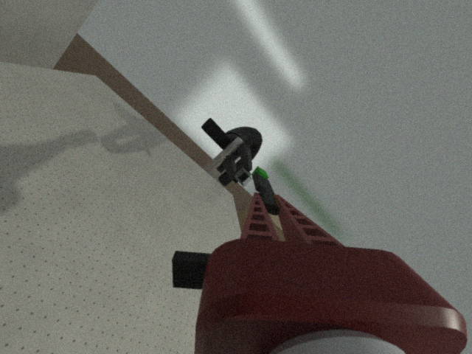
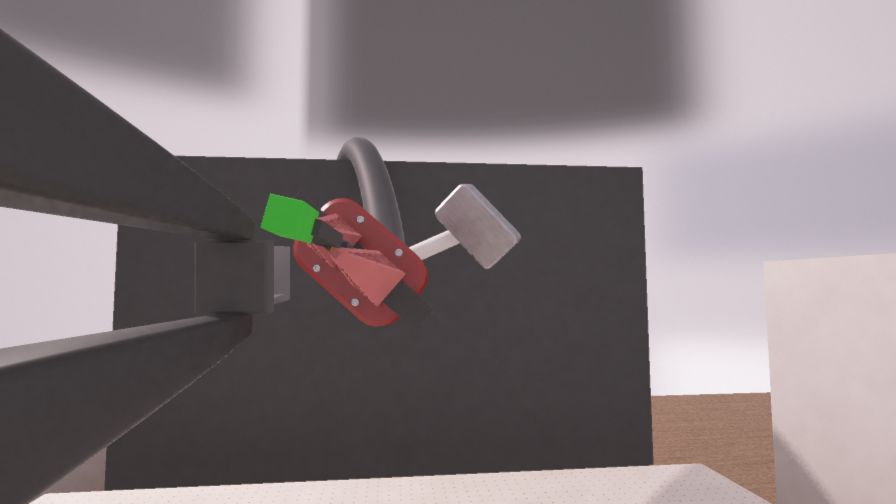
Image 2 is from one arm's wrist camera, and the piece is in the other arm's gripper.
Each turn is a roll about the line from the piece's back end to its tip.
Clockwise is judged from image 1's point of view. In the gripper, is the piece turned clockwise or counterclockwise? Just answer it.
Clockwise
